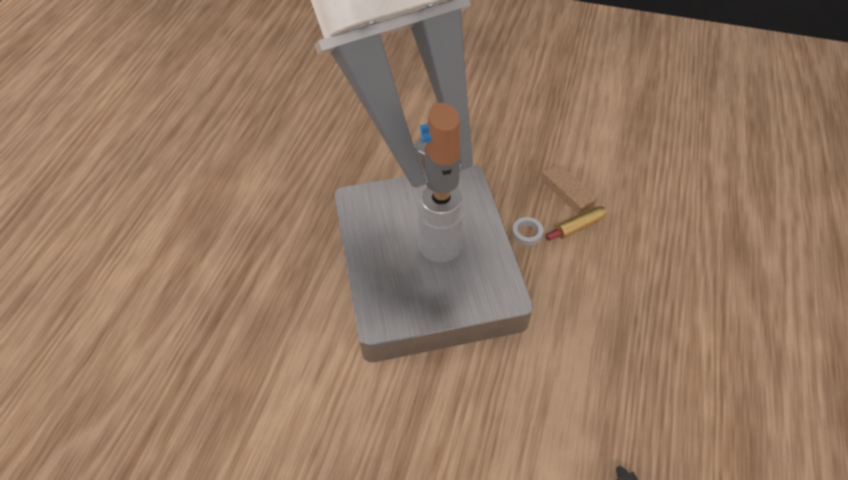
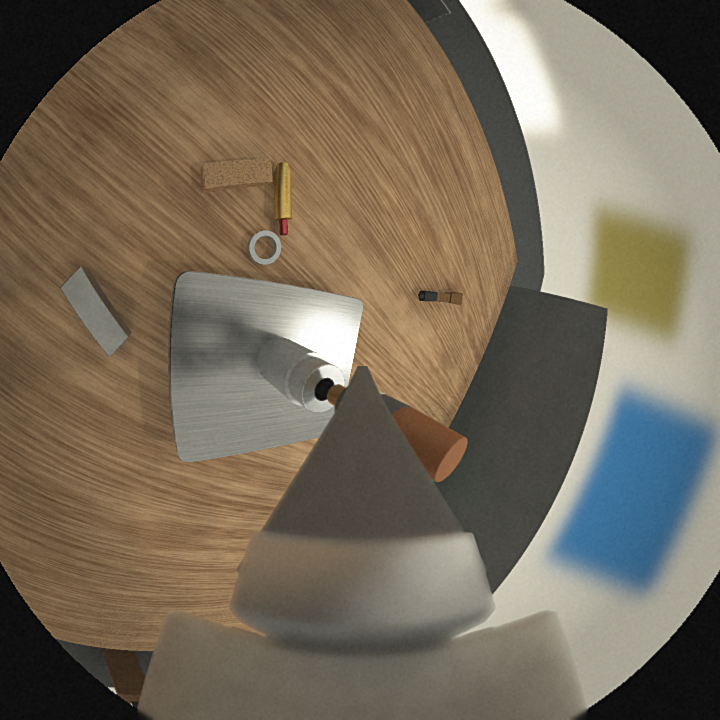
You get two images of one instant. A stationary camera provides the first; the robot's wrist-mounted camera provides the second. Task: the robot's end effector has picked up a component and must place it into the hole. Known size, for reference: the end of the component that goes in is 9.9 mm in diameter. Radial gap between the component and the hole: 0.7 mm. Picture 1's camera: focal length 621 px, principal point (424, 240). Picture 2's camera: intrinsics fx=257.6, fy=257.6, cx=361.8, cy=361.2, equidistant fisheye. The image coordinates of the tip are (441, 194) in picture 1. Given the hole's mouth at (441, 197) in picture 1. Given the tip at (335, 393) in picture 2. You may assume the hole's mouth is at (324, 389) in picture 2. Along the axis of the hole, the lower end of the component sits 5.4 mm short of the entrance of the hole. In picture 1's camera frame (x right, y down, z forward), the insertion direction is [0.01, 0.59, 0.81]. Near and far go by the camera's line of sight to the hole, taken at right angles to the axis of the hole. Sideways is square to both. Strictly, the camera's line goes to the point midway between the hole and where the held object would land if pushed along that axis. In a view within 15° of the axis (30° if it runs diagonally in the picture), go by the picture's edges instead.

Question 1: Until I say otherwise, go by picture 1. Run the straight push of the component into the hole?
Not yet. Move the component 2.2 mm to the far side. Then push it straight in.
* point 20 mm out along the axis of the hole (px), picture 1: (441, 174)
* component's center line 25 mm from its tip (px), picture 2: (374, 416)
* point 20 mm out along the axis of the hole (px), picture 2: (353, 406)
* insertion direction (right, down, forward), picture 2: [-0.69, -0.28, 0.67]
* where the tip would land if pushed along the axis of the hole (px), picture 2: (328, 389)
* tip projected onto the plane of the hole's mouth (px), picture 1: (441, 200)
